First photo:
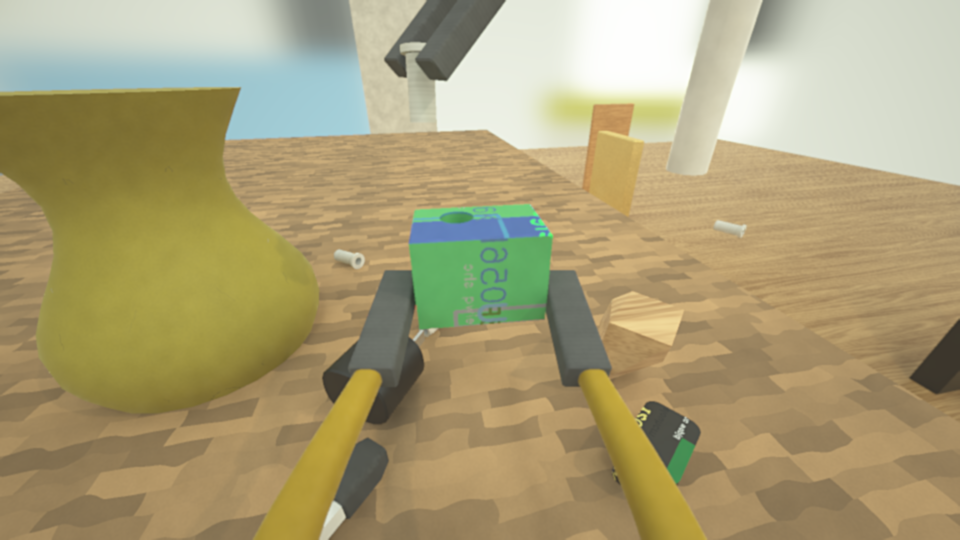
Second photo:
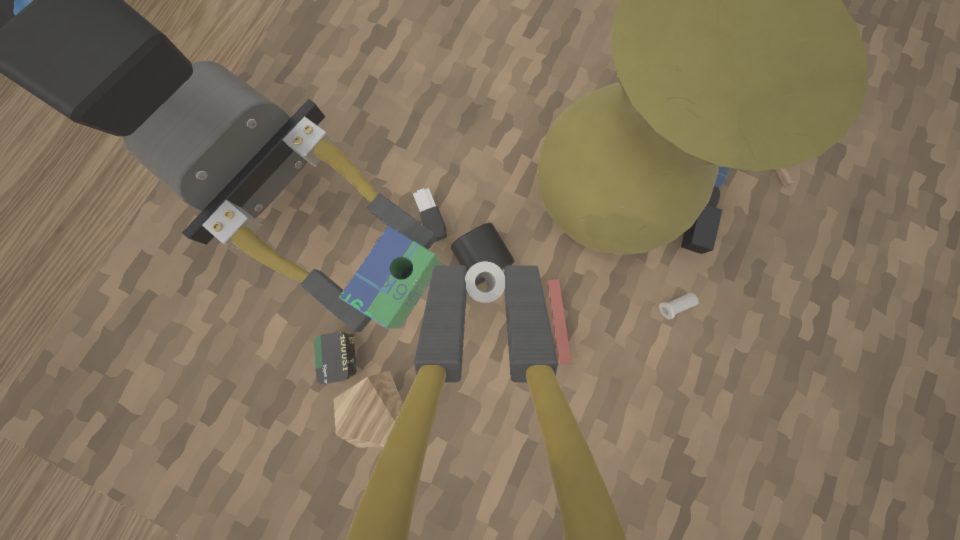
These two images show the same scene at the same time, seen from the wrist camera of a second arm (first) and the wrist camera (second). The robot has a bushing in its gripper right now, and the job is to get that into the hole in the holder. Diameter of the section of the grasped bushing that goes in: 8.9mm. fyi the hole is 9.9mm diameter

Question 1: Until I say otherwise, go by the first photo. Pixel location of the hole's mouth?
(456, 217)
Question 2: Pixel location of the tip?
(423, 122)
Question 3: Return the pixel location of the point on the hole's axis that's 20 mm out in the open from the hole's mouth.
(453, 144)
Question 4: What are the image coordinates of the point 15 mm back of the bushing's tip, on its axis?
(420, 71)
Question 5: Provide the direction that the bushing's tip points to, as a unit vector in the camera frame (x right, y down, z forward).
[-0.01, 0.92, 0.40]
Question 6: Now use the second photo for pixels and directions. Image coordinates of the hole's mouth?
(401, 268)
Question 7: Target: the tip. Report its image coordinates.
(478, 284)
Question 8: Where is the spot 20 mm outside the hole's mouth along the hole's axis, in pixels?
(390, 258)
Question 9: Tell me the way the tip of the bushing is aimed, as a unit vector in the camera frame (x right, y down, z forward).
[-0.09, 0.08, 0.99]
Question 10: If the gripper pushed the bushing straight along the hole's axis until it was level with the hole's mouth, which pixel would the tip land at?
(477, 291)
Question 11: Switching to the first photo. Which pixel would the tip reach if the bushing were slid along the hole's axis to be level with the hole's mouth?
(429, 187)
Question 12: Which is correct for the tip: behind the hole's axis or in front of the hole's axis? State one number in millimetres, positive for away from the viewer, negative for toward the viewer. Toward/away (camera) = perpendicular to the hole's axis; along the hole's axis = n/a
32.6
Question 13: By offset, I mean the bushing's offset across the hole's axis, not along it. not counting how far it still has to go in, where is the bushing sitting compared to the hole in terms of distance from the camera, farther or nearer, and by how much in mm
farther, 32.6 mm
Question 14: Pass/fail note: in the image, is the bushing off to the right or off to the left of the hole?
Off to the left
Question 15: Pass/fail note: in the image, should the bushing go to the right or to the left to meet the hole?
To the right
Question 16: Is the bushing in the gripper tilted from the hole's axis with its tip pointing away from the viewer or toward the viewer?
Toward
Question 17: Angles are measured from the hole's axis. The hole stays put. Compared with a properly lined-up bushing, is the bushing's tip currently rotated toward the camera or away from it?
The tip is rotated 6° toward the camera.
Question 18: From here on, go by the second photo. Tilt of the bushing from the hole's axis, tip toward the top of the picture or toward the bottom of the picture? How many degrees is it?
5 deg up
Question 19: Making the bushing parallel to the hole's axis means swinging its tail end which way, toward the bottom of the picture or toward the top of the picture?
Up
